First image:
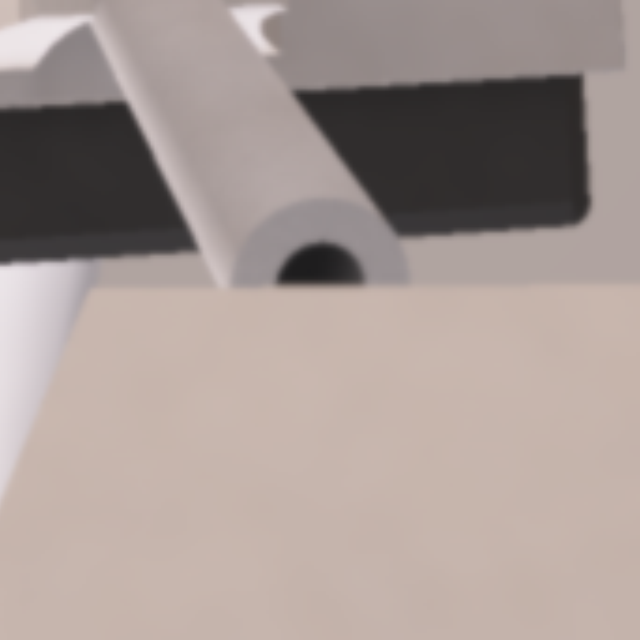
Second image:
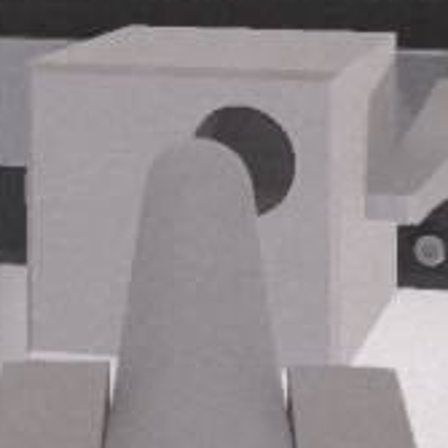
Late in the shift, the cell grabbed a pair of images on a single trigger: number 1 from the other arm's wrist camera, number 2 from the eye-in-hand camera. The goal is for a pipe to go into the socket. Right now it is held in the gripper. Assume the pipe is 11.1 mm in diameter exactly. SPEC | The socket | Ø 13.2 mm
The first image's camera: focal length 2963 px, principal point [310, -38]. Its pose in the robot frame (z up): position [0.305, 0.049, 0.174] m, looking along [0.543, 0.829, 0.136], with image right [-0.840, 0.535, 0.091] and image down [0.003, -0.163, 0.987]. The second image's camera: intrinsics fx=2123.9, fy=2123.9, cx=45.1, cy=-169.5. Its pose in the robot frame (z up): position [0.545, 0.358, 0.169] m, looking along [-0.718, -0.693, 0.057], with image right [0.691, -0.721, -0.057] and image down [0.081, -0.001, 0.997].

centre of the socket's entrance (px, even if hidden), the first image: [329, 485]
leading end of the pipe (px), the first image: [320, 286]
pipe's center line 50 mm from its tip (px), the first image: [209, 104]
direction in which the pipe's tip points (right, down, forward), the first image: [0.17, 0.17, -0.97]
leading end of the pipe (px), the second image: [198, 192]
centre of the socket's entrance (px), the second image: [239, 162]
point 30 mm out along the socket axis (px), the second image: [181, 205]
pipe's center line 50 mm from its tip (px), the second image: [198, 297]
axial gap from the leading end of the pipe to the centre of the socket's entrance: 30.2 mm
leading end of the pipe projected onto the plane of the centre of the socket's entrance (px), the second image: [254, 150]
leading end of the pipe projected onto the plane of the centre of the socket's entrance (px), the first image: [293, 457]
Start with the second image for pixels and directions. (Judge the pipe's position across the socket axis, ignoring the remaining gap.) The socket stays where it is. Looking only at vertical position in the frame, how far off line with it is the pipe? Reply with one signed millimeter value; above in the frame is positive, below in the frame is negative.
+1.5 mm
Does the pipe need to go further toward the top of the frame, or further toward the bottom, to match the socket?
Further toward the bottom
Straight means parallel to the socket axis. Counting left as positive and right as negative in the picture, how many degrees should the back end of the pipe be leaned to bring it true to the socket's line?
12.5°
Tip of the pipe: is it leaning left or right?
Left.
